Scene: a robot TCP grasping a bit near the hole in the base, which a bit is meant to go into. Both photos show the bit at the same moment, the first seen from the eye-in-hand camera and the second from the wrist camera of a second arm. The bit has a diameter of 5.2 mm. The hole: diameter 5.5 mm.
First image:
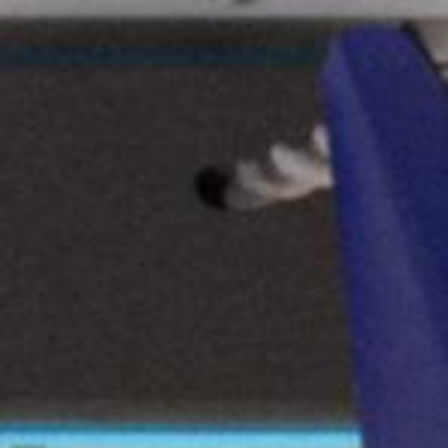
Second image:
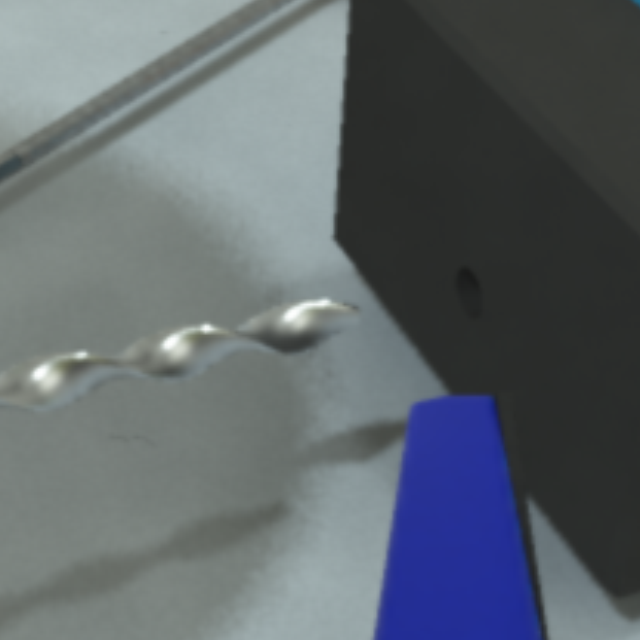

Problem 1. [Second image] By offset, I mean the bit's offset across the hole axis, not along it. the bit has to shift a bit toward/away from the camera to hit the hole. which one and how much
away, 4.0 mm
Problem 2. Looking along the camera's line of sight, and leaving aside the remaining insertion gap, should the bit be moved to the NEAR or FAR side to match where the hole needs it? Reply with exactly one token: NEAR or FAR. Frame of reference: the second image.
FAR
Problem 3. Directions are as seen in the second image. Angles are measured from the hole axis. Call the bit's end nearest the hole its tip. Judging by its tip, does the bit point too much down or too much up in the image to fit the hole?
down
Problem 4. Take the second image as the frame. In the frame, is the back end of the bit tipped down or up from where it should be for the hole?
up
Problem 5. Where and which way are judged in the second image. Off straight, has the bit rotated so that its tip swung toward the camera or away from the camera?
Away from the camera
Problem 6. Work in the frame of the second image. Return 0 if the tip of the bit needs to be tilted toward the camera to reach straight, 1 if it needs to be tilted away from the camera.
0
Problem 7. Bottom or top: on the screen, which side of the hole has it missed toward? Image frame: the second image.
top
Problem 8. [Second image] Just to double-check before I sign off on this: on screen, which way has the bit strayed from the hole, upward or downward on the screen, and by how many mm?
Upward, 0.7 mm
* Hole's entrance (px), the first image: x=217, y=186
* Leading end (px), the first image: x=242, y=186
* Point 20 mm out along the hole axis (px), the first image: x=278, y=145
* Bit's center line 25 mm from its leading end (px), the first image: x=314, y=160
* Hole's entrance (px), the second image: x=469, y=293
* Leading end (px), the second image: x=348, y=317
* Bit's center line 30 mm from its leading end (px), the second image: x=67, y=378
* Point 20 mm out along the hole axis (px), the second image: x=292, y=339
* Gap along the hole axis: 15.3 mm
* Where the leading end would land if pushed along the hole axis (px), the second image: x=484, y=282
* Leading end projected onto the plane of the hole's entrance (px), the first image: x=199, y=214
